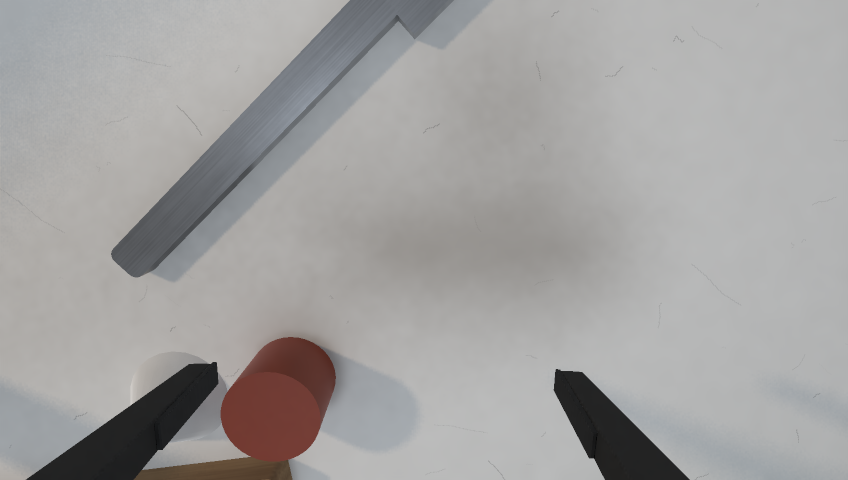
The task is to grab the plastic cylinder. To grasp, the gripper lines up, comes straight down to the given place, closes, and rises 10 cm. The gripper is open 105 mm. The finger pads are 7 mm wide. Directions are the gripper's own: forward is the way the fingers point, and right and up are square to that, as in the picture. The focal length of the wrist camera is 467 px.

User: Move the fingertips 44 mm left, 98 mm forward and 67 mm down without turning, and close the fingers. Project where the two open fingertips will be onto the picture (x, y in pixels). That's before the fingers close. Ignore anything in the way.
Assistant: (223, 397) and (415, 401)

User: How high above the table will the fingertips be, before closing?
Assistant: 23 mm

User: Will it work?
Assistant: Yes

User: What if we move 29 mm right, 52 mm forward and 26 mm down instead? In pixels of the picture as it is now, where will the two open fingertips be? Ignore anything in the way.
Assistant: (341, 369) and (583, 374)

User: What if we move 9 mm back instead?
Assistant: (205, 387) and (562, 394)
